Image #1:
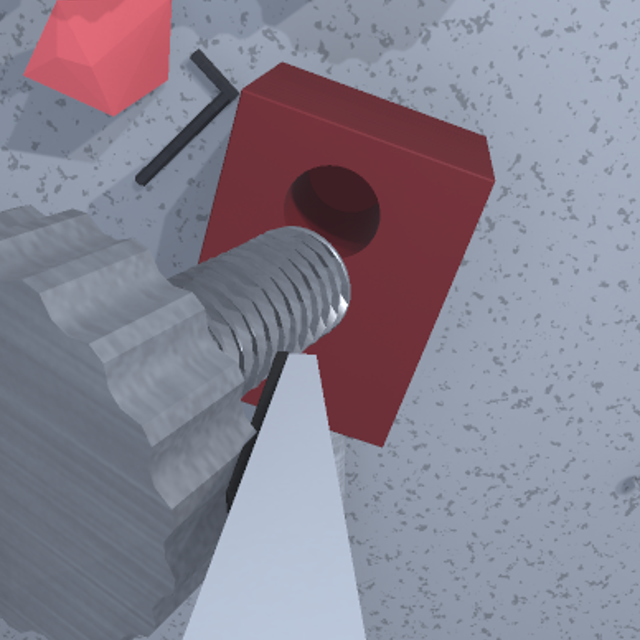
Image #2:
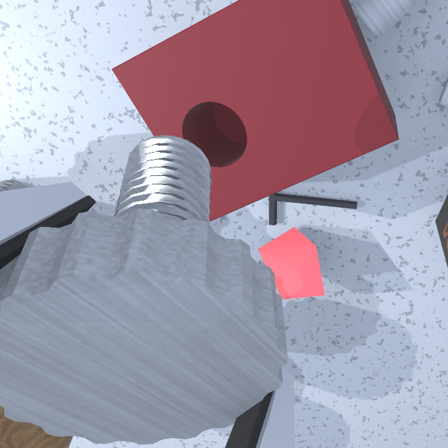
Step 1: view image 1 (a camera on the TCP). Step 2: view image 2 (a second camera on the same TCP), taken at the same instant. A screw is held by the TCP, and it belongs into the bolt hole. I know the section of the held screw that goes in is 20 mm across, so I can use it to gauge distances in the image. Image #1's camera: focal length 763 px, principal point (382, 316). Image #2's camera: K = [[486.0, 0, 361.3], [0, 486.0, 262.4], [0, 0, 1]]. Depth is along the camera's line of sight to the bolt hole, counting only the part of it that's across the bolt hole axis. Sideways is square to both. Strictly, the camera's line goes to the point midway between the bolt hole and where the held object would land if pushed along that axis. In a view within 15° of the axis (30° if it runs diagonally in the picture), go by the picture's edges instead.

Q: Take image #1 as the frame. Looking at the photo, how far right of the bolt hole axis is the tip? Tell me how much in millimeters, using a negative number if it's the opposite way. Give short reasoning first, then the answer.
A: Tip at (302, 280), bolt hole at (331, 213)
Gap along the axis ≈ 36.6 mm
Pushed straight in, it lands at (331, 213)
Its miss has a component of 0.0 px left
Scale that way ≈ 4.74 px/mm
Offset = 0.0 / 4.74 = 0.0 mm
=> 0.0

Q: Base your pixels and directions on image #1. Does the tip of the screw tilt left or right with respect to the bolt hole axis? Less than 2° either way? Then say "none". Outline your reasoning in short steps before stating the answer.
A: Tip at (302, 280)
50 mm back along its center line: (73, 415)
If it were straight, that would be at (224, 457)
The difference has a component of 160.6 px left
At about 9.04 px/mm, that's 160.6 / 9.04 = 17.8 mm
Its back end leans asin(17.8 / 50) = 21° that way, so its tip points right
=> Right
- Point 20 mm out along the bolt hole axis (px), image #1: (317, 246)
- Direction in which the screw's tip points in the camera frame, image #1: [0.44, -0.35, 0.83]
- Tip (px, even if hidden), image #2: (171, 168)
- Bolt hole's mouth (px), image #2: (214, 135)
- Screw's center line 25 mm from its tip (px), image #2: (161, 233)
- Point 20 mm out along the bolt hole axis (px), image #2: (193, 151)
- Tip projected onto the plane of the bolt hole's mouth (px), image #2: (214, 135)

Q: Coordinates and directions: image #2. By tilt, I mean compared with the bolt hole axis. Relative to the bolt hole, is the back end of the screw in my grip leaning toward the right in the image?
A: Yes

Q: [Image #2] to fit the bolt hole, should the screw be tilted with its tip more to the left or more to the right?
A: right
